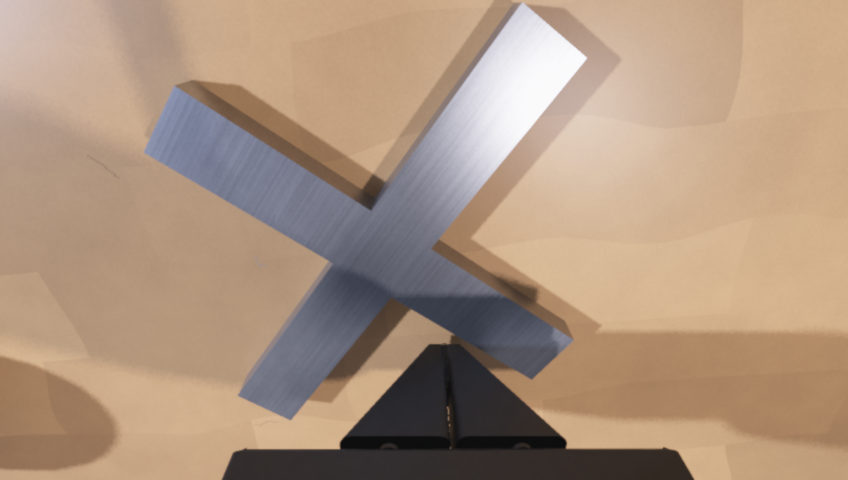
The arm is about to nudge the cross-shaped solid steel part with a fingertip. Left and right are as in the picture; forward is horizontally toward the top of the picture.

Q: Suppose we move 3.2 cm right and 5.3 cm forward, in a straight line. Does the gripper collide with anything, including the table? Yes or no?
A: Yes

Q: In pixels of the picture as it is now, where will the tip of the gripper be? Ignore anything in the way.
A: [546, 224]

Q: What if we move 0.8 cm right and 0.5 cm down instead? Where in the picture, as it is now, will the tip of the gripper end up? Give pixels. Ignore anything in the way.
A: [464, 346]

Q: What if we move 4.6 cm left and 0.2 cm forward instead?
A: [318, 352]
